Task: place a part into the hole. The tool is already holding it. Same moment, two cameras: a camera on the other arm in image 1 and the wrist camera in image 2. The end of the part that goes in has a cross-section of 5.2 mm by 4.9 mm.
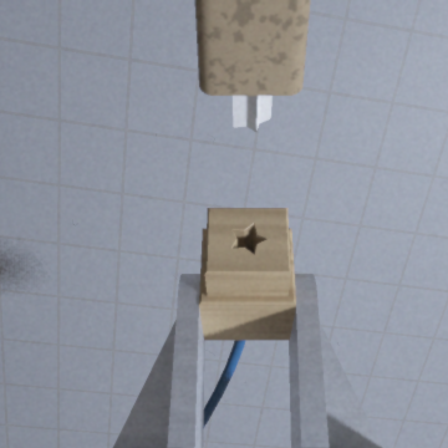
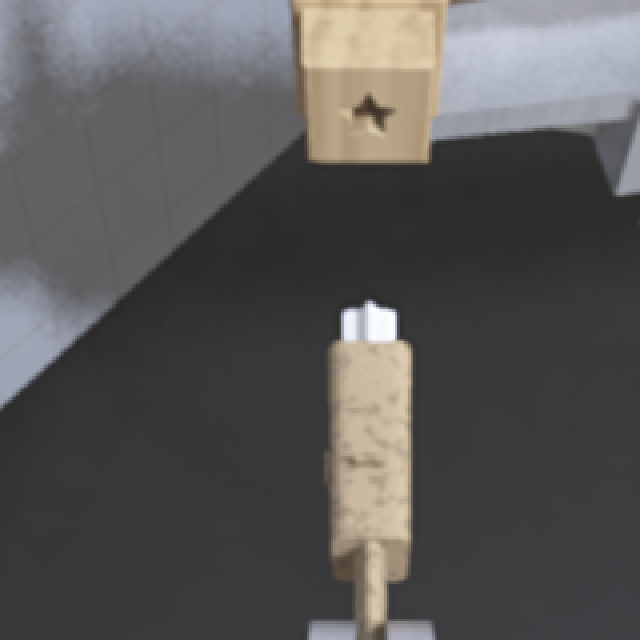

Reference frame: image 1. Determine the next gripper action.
It's lined up and straight, so push it straight in.
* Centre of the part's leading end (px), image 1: (250, 119)
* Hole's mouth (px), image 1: (247, 238)
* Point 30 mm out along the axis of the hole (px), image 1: (250, 97)
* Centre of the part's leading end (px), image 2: (369, 316)
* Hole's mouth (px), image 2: (368, 117)
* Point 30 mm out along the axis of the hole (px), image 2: (369, 344)
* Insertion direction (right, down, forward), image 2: [-0.01, -0.94, 0.34]
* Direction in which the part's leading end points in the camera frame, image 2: [-0.01, -0.94, 0.34]
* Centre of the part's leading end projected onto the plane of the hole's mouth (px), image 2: (368, 117)
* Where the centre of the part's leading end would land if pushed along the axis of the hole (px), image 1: (247, 238)
